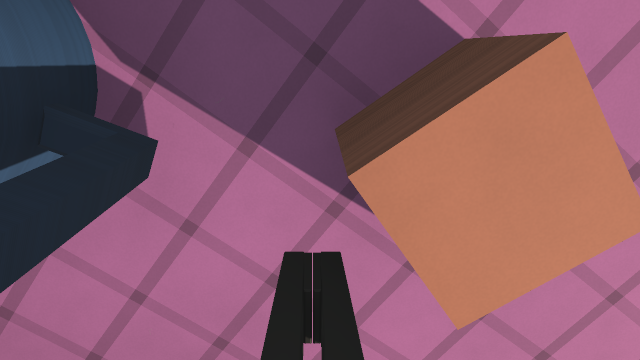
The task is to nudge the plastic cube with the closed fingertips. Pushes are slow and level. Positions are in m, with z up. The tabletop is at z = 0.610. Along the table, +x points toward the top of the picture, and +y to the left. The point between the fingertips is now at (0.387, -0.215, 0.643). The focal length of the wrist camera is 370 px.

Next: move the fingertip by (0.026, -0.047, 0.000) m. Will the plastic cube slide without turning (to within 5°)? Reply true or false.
false

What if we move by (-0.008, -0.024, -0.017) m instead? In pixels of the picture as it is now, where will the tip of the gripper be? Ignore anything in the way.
(381, 266)

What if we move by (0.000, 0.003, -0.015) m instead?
(302, 249)
